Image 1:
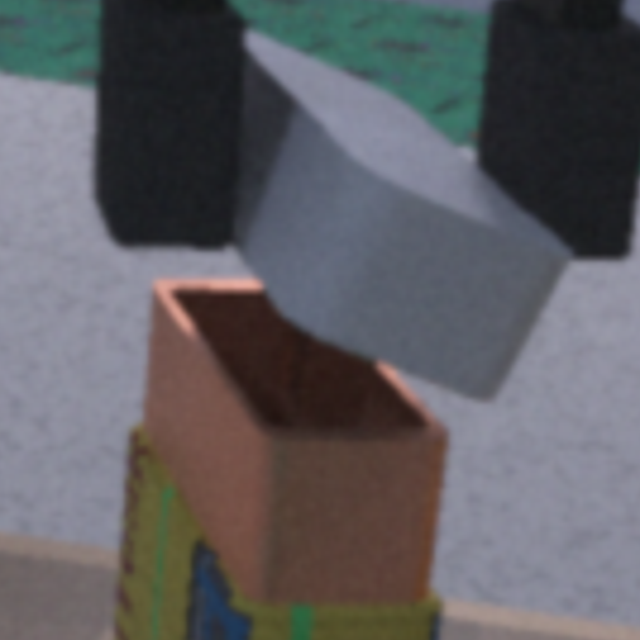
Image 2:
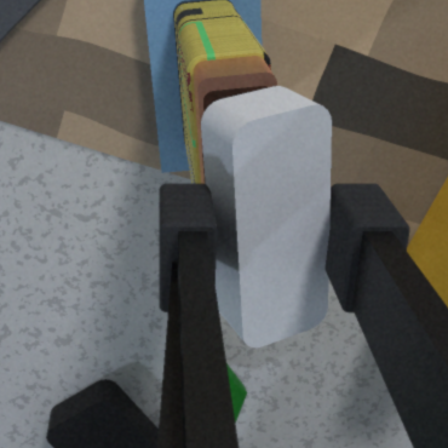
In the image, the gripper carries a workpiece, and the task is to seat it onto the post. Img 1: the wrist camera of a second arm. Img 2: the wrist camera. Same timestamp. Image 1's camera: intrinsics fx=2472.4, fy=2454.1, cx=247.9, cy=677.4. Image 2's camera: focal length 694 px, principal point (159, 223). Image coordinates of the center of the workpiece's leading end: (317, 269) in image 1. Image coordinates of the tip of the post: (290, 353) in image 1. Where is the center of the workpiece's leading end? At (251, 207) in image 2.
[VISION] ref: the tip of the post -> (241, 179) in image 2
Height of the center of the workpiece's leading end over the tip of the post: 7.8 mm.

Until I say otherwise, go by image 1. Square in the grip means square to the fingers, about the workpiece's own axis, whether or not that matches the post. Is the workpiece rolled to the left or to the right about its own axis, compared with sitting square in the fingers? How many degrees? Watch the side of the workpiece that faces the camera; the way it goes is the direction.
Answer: Right, 6.4°

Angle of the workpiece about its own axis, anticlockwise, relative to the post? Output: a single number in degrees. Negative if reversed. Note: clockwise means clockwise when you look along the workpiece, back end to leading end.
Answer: 1.0

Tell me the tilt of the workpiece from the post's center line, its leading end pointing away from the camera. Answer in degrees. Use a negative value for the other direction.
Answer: -3.6

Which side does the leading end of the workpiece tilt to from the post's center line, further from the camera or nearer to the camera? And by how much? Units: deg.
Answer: Nearer, 3.6°

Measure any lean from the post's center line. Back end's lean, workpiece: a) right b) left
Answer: a

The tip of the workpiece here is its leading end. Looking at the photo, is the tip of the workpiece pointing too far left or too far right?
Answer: It's pointing too far left.

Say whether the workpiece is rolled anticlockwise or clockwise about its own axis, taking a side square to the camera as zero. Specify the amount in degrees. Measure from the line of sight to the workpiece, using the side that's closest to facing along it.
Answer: Anticlockwise, 22.5°

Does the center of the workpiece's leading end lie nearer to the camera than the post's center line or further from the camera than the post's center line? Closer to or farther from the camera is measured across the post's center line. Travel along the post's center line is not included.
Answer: Nearer

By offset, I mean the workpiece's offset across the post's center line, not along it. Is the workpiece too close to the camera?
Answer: Yes.
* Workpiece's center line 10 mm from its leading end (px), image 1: (374, 155)
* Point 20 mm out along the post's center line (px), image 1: (314, 108)
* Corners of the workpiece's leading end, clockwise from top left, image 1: (153, 145), (338, 222), (509, 415), (291, 329)
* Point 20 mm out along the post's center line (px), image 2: (256, 224)
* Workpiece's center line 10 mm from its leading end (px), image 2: (278, 230)
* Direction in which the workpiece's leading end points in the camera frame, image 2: [-0.37, -0.42, 0.83]
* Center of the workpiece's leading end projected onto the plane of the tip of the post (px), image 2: (246, 191)
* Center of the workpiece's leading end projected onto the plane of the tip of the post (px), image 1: (307, 363)

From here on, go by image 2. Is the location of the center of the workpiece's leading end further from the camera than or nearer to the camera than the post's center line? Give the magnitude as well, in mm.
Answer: Further, 3 mm

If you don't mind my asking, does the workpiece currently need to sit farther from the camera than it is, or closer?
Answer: closer

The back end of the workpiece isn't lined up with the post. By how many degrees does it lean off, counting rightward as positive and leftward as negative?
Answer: +19.2°

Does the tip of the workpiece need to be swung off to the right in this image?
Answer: Yes.
